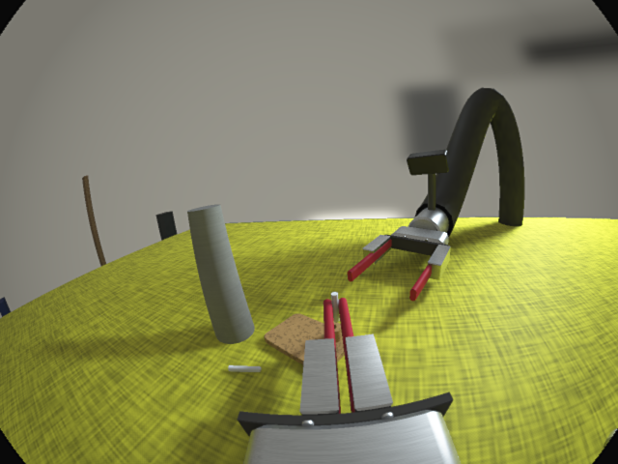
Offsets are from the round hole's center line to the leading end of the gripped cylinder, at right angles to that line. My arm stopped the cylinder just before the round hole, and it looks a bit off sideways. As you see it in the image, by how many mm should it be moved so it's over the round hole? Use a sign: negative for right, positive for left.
+3 mm

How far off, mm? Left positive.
-3 mm

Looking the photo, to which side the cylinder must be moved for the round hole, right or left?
Left
